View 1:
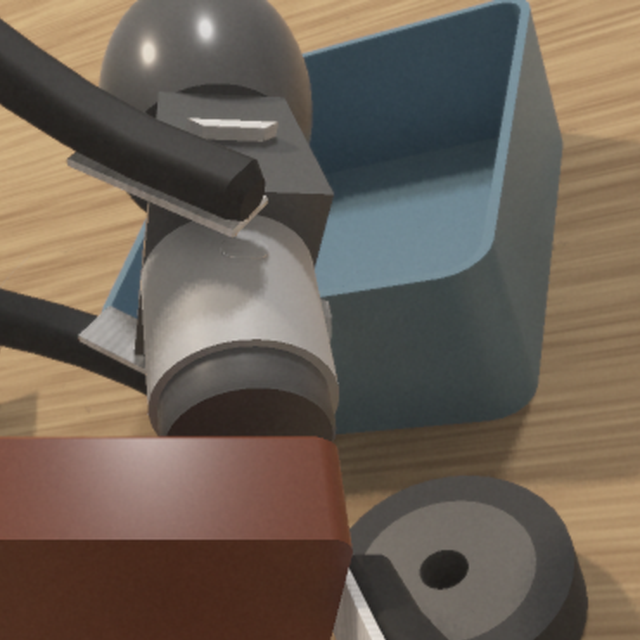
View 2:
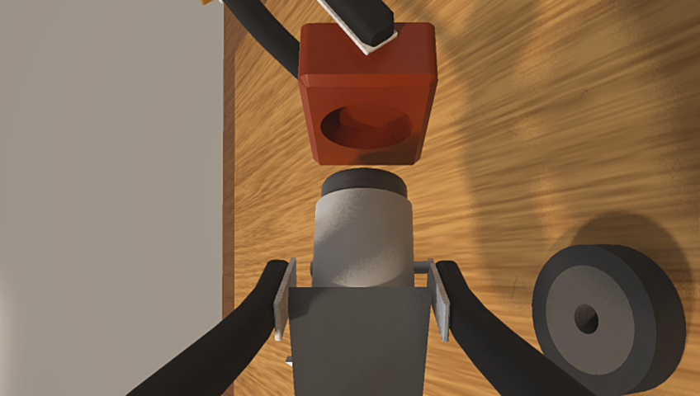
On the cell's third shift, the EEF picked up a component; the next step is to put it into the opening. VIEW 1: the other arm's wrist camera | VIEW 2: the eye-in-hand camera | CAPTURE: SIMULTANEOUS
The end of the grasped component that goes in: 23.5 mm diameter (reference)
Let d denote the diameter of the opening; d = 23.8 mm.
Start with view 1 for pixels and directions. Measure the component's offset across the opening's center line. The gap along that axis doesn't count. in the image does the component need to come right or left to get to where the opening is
left

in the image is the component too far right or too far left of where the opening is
too far right

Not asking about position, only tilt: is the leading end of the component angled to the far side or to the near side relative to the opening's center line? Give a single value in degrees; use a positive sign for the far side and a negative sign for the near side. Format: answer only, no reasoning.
0.7

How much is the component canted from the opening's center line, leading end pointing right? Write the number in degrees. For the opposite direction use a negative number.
2.4

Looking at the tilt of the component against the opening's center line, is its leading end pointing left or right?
right
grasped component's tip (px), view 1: x=248, y=444
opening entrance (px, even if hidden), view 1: x=131, y=505
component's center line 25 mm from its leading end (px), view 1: x=231, y=311
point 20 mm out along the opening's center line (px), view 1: x=132, y=389
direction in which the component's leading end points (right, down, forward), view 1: [0.04, 0.76, -0.65]
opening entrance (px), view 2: x=366, y=128
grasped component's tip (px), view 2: x=364, y=186
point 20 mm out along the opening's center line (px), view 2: x=366, y=201
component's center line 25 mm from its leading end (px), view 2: x=363, y=274
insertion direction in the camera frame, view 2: [0.01, -0.93, 0.37]
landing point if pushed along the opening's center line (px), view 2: x=364, y=154
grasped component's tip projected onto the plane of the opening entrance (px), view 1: x=253, y=502

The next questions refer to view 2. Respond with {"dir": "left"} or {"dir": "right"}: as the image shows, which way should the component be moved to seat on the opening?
{"dir": "right"}

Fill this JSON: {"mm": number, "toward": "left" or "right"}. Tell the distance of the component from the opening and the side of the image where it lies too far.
{"mm": 0.7, "toward": "left"}

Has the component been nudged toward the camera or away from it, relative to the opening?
Away from it

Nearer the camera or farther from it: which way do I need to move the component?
Nearer the camera.
